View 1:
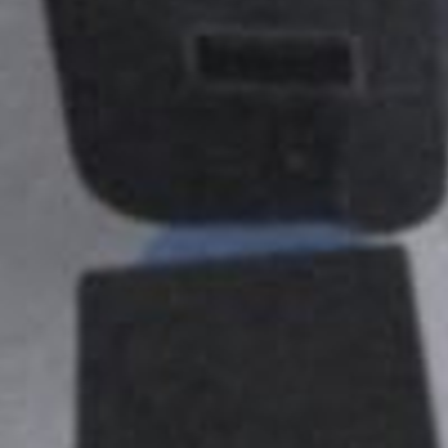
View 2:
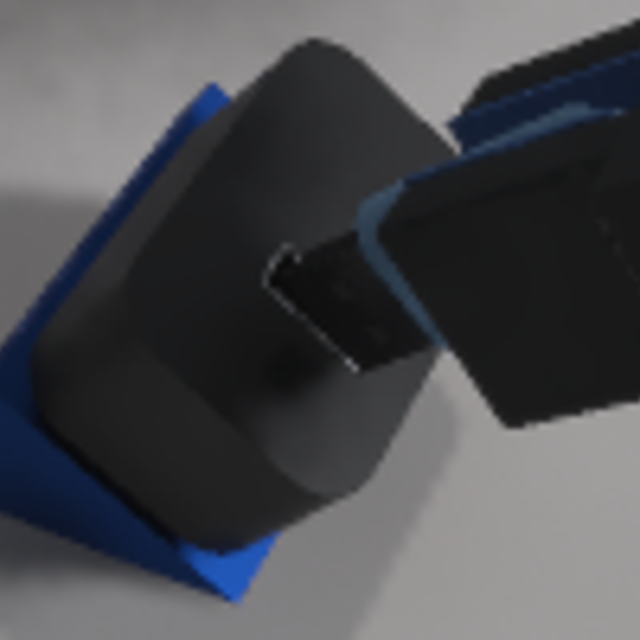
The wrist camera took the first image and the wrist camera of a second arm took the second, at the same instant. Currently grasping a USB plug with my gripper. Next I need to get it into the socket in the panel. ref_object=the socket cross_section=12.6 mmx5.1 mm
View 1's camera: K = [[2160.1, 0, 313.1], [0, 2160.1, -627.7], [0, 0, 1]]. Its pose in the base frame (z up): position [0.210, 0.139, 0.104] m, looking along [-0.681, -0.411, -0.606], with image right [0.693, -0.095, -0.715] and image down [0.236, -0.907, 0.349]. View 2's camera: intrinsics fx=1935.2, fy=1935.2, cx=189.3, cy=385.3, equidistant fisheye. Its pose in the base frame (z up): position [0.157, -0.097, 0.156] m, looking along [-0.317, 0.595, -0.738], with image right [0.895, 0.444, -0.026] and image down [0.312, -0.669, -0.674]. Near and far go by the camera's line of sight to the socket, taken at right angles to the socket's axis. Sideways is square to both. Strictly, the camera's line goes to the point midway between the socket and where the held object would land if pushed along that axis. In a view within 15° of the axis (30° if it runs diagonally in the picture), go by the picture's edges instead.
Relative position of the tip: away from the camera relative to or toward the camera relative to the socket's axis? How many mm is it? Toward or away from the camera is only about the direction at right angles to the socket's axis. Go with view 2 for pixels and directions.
Toward, 3 mm
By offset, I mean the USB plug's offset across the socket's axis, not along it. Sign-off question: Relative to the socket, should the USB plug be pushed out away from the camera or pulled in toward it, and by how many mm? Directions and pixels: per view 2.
Out away from the camera, 3 mm
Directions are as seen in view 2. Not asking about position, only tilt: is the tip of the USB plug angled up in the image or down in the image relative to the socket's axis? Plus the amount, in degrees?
Up, 8°
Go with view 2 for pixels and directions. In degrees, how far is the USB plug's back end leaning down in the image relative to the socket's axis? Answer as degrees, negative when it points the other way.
8
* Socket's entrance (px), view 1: [273, 60]
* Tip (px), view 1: [267, 127]
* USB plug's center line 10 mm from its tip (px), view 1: [260, 235]
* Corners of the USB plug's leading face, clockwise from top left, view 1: [185, 106], [345, 104], [347, 147], [190, 150]
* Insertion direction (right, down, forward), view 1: [0.15, -0.42, 0.89]
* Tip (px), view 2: [331, 313]
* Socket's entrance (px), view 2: [323, 308]
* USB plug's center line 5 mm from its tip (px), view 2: [366, 299]
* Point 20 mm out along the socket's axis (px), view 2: [451, 222]
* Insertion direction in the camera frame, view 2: [-0.52, 0.35, 0.78]
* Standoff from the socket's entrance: 4 mm
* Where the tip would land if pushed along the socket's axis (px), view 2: [309, 328]
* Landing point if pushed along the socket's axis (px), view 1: [275, 91]
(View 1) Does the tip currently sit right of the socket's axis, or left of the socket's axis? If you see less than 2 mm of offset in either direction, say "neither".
neither
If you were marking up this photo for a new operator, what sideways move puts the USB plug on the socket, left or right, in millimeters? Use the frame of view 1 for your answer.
Left, 1 mm
